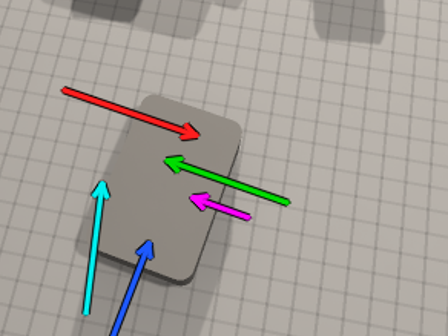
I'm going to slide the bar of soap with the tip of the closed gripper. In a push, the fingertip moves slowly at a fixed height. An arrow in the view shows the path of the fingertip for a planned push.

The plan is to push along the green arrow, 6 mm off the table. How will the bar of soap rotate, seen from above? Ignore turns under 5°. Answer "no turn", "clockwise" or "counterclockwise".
counterclockwise
